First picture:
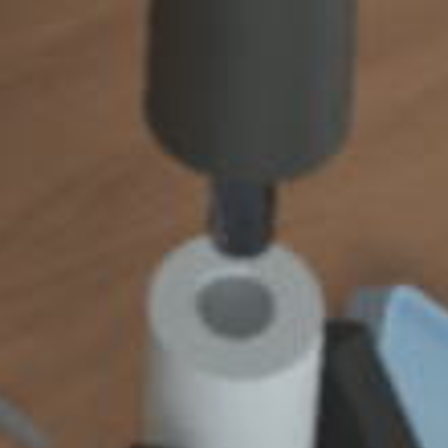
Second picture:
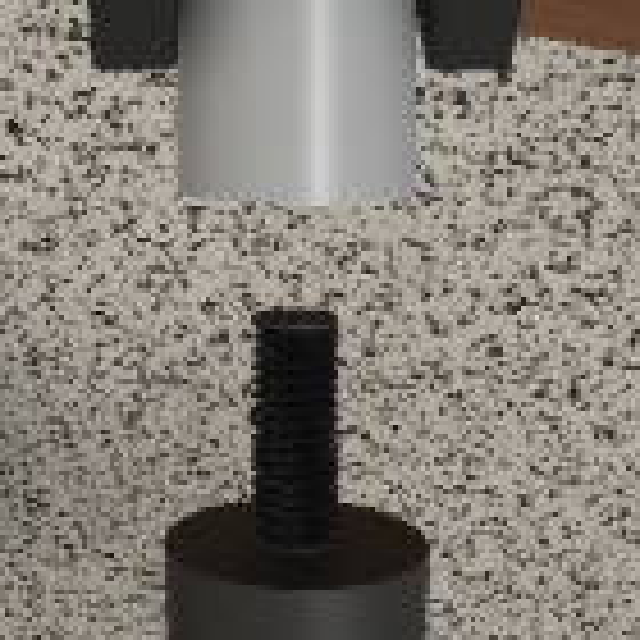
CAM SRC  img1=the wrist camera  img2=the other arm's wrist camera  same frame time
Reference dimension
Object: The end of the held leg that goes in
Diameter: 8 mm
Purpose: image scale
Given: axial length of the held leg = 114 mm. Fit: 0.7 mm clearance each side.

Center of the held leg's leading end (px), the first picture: (240, 236)
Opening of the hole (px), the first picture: (235, 302)
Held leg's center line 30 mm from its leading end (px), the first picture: (250, 32)
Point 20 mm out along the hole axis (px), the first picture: (242, 178)
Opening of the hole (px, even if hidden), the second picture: (295, 189)
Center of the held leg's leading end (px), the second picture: (295, 315)
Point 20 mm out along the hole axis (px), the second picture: (295, 415)
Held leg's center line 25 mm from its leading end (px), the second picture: (295, 598)
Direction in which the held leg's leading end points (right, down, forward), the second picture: [0.00, -1.00, 0.00]
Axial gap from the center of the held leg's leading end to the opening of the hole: 11.1 mm
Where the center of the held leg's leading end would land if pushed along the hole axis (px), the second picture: (295, 189)
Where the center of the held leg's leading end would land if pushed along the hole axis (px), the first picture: (237, 304)
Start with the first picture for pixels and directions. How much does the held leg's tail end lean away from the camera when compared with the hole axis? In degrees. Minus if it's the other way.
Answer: 0
